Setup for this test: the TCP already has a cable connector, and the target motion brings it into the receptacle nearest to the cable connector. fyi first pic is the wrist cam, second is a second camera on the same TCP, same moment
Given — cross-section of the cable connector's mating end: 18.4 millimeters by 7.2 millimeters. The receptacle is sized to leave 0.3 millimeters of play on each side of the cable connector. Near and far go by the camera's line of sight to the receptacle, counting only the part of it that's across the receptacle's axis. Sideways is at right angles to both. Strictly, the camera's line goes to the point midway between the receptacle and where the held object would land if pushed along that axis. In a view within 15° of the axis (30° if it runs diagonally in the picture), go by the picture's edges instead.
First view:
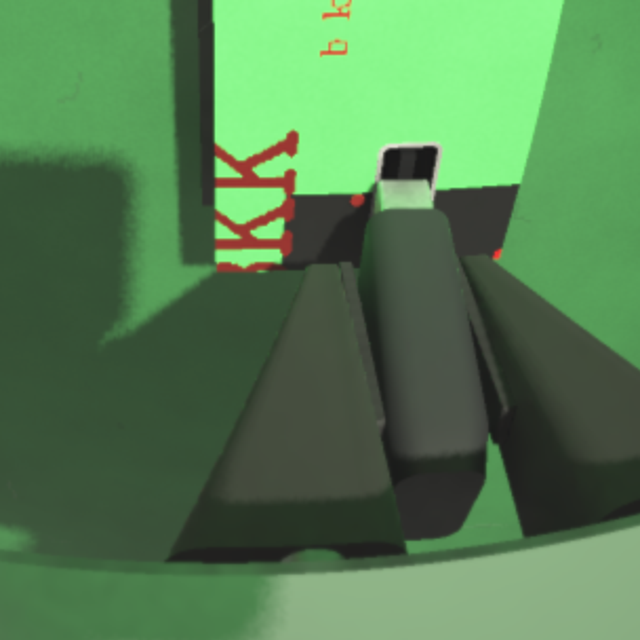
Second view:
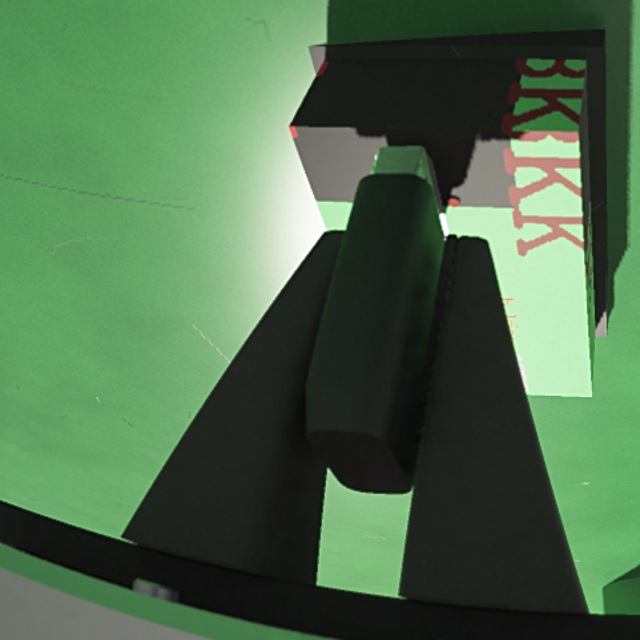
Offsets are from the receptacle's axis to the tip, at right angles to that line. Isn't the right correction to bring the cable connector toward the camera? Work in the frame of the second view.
No

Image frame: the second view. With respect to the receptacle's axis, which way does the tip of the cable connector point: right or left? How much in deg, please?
Left, 3 degrees

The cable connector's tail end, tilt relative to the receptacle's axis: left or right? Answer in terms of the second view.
Right
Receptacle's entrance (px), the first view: (403, 197)
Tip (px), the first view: (395, 225)
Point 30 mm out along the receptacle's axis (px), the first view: (444, 363)
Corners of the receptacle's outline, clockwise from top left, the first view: (383, 147), (439, 145), (420, 241), (369, 244)
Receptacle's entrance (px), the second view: (413, 200)
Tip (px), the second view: (412, 190)
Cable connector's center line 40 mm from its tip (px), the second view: (367, 423)
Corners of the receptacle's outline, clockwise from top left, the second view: (378, 155), (427, 156), (446, 240), (402, 238)
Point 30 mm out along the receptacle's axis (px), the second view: (369, 358)
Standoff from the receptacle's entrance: 2 mm
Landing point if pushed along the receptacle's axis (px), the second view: (414, 182)
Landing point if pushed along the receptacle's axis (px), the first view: (393, 217)
